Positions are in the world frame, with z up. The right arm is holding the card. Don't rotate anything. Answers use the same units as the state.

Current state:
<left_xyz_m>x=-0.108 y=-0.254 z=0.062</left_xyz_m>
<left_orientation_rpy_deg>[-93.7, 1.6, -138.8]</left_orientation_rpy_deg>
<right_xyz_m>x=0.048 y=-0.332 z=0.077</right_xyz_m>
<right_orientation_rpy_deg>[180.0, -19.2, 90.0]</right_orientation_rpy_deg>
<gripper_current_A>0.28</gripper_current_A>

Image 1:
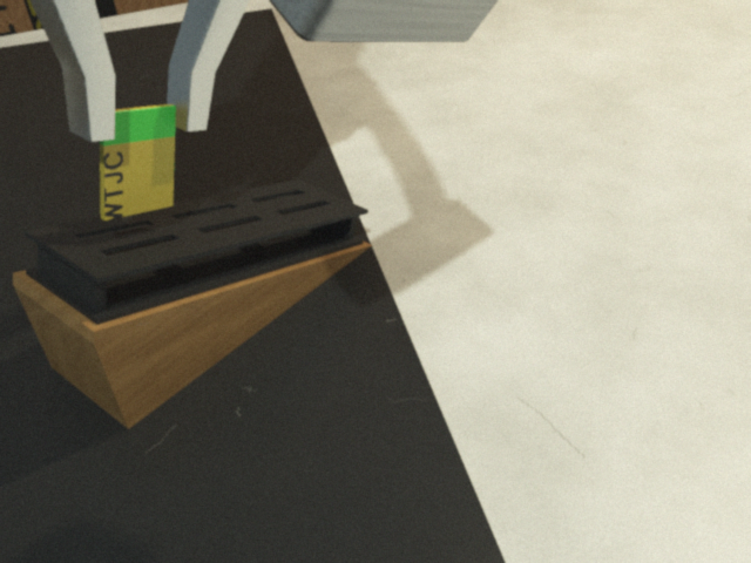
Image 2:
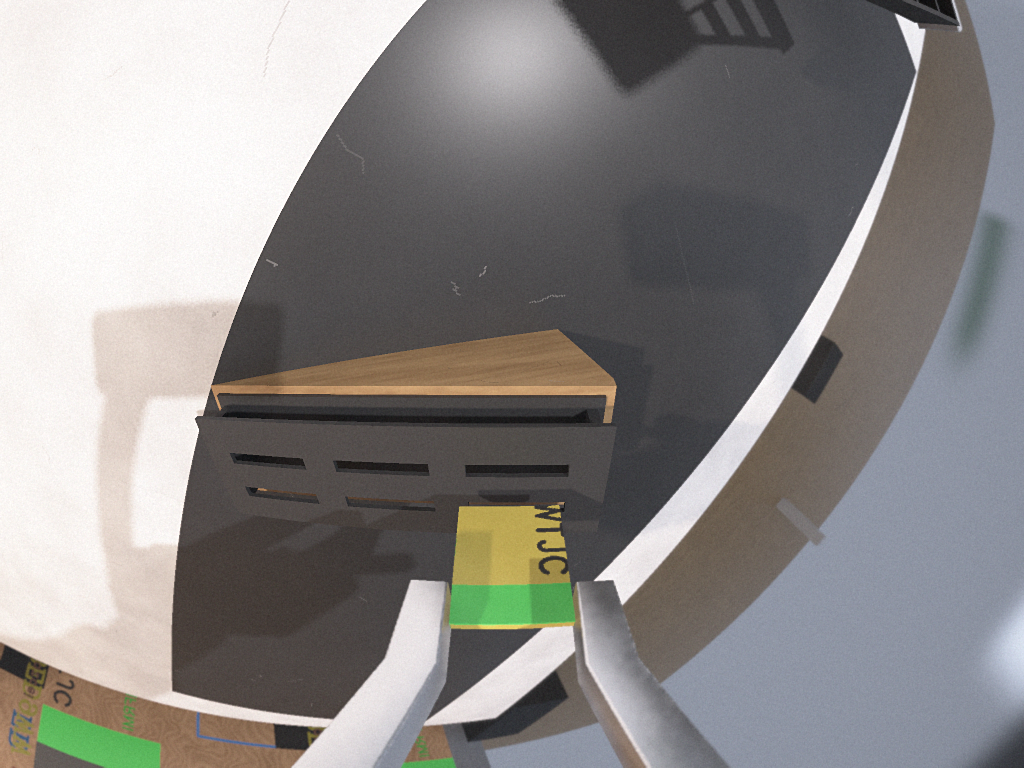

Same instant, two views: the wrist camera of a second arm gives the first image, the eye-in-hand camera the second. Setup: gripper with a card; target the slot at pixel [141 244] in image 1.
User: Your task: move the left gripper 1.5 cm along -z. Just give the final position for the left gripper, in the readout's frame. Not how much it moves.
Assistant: x=-0.108 y=-0.254 z=0.047
